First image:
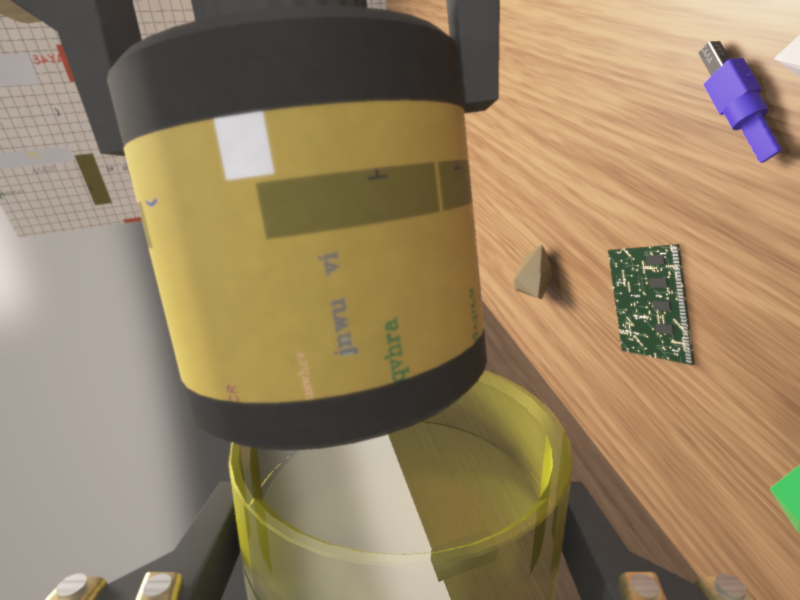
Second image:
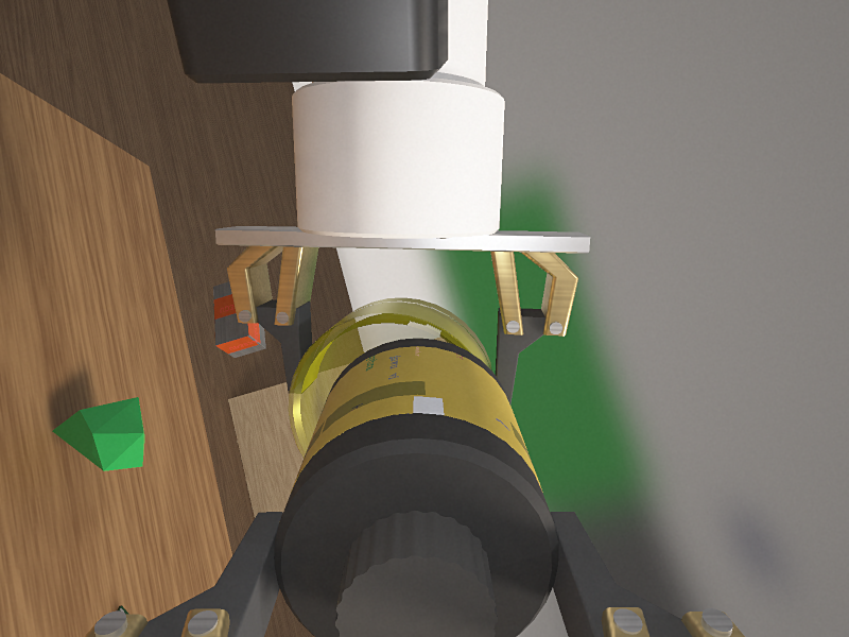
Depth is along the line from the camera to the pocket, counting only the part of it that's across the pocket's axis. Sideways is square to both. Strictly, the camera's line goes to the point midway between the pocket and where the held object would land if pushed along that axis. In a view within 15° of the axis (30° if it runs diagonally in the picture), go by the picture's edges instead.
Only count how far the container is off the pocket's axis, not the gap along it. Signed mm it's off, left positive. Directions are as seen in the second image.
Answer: -9.7 mm
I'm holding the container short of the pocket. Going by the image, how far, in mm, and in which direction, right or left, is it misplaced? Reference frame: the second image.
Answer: 9.7 mm, right
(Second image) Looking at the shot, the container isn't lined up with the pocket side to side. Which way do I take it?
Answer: Left
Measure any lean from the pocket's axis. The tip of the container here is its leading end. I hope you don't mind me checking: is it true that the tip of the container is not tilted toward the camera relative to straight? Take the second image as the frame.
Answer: No
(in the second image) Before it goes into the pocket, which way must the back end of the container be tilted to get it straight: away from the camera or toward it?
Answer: The back end must be tilted 2° toward the camera.
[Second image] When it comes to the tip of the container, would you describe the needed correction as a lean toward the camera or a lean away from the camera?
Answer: Away
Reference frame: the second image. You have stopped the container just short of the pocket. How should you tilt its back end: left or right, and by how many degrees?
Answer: Left, 9°
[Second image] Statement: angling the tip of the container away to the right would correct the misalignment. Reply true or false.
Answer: true
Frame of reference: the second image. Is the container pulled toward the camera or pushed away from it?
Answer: pulled
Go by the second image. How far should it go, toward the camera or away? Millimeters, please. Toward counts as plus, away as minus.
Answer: -8.8 mm
